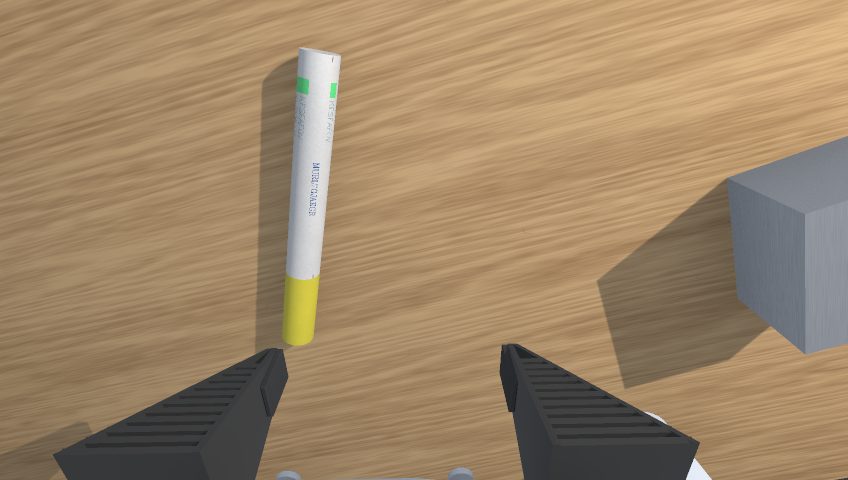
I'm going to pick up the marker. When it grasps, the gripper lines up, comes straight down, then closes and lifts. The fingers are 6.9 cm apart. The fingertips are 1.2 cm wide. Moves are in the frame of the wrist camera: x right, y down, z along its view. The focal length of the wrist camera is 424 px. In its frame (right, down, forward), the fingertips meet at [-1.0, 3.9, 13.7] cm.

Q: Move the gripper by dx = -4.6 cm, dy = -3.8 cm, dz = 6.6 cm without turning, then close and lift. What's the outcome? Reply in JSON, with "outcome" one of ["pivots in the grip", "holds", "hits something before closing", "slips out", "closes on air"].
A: {"outcome": "holds"}

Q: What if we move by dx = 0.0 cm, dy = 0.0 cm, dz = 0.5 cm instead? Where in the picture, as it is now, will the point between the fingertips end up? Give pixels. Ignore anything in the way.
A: [394, 355]

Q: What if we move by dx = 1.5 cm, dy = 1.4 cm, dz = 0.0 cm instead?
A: [440, 402]

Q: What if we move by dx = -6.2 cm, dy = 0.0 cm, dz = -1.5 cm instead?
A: [172, 375]

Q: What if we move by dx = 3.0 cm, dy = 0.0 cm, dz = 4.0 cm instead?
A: [471, 332]
